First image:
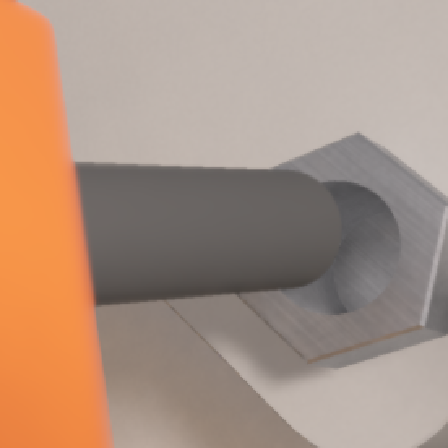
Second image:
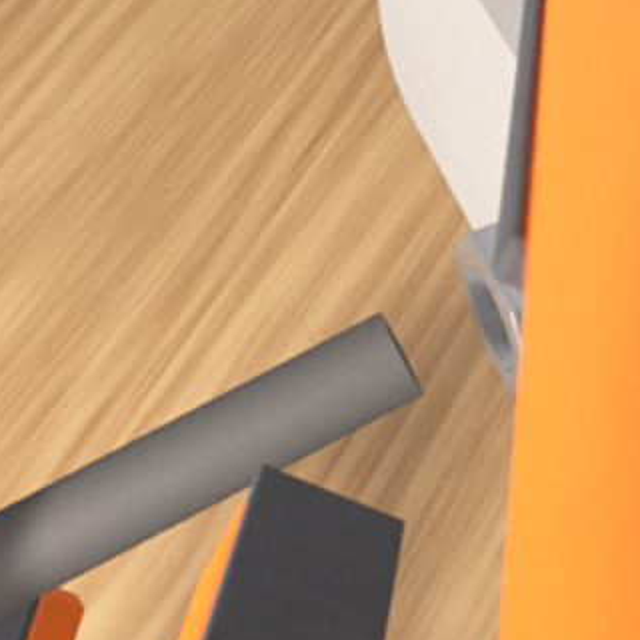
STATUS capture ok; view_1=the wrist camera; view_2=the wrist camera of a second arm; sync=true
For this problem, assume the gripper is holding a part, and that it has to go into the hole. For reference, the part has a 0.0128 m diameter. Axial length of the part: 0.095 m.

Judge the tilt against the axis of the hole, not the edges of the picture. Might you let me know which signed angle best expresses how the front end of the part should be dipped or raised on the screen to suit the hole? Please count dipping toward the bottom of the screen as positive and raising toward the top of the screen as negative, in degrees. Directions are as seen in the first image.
+11°
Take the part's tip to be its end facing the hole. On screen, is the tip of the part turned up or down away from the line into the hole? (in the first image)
up
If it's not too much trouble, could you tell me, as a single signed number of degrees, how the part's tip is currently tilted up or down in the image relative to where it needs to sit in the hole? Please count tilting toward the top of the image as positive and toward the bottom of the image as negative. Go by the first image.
+11°
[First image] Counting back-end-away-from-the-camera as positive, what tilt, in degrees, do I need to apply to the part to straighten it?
-4 degrees
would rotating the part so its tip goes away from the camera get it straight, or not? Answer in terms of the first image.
yes
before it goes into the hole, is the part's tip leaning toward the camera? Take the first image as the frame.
yes
